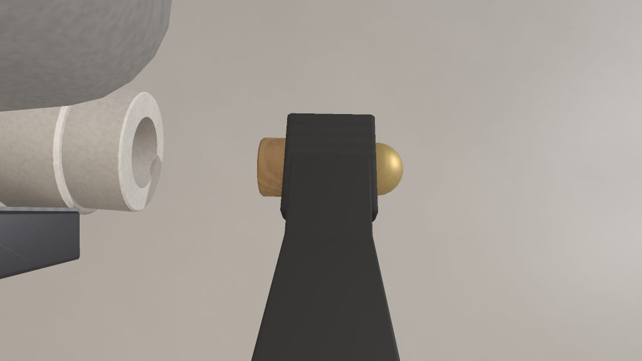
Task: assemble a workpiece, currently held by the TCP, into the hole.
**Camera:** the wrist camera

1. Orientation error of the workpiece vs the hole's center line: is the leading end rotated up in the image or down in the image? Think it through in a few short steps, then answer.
Leading end at (262, 166)
30 mm back along its center line: (377, 169)
If it were straight, that would be at (373, 177)
The difference has a component of 8.2 px up in the image
At about 3.76 px/mm, that's 8.2 / 3.76 = 2.2 mm
Its rear end leans asin(2.2 / 30) = 4° that way, so its leading end points down in the image
=> down
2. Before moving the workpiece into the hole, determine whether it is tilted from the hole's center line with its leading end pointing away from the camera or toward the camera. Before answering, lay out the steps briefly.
If it were straight, the workpiece would be seen about 88° from end-on
It's seen about 80° from end-on
Its rear end leans 88 - 80 = 8° toward the camera, so its leading end points away from the camera
=> away
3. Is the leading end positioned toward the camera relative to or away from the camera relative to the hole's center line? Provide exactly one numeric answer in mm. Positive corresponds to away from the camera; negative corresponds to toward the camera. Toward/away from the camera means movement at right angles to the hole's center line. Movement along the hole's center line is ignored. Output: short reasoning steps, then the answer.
Leading end at (262, 166), hole at (145, 152)
Gap along the axis ≈ 26.2 mm
Pushed straight in, it lands at (158, 157)
Its miss has a component of 12.8 px away from the camera
Scale that way ≈ 1.38 px/mm
Offset = 12.8 / 1.38 = 9.3 mm
=> 9.3
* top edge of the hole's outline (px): (148, 117)
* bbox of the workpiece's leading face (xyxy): [256, 139, 266, 194]
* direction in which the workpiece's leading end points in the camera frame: [-1.00, -0.02, 0.02]
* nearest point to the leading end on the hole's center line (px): (261, 163)
